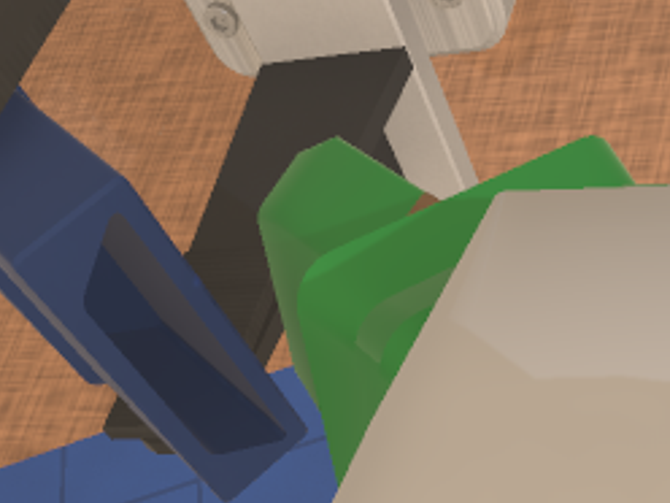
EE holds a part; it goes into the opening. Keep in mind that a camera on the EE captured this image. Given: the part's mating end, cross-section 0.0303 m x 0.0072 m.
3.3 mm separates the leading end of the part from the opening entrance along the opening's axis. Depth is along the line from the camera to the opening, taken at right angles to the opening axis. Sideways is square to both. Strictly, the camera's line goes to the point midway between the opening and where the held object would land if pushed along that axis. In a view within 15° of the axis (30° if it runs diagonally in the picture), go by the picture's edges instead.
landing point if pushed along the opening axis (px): [284, 271]
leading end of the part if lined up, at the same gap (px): [200, 377]
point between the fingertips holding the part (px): [604, 488]
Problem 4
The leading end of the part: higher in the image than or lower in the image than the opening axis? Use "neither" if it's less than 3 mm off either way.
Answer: higher
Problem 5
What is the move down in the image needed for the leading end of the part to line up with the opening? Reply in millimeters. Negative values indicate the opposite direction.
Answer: 12.4
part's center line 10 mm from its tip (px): [365, 333]
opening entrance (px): [182, 361]
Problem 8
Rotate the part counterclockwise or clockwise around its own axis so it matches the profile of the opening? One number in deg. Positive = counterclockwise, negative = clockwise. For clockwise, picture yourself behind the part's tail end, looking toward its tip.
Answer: 18
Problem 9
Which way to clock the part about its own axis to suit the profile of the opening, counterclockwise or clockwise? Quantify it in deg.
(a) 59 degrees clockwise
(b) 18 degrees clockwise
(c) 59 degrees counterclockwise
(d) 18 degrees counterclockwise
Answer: d
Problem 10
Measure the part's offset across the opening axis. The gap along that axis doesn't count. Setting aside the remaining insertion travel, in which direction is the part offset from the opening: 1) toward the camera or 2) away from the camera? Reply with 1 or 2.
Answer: 2
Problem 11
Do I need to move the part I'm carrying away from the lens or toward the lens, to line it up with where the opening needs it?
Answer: I need to move it toward the lens.
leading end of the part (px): [303, 286]
